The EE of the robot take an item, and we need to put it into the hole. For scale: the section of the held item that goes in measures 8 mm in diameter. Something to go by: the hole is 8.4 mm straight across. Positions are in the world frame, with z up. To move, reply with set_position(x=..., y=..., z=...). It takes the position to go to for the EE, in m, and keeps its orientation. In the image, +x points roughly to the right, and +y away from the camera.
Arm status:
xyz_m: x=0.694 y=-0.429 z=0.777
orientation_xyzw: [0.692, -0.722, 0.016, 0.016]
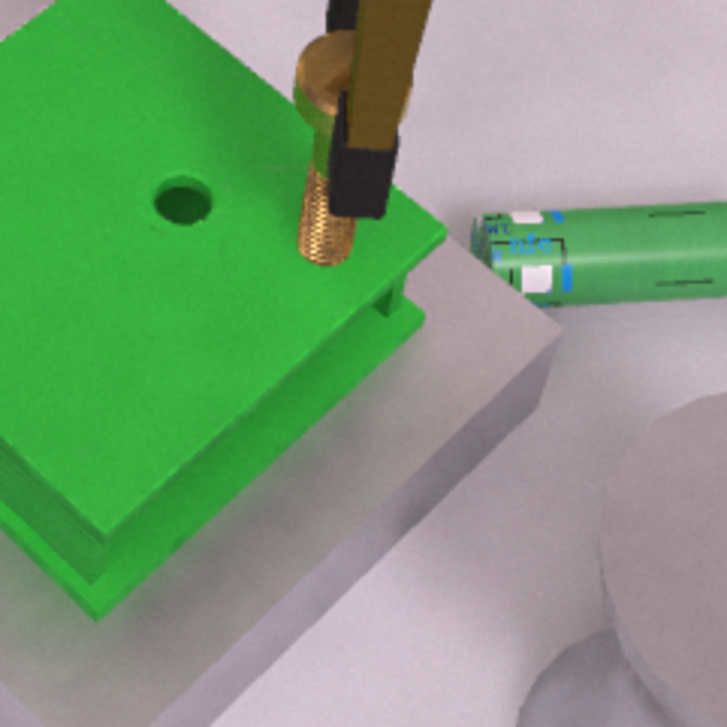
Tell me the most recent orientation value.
[0.692, -0.722, 0.016, 0.016]

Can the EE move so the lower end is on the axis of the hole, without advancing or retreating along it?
set_position(x=0.674, y=-0.421, z=0.777)
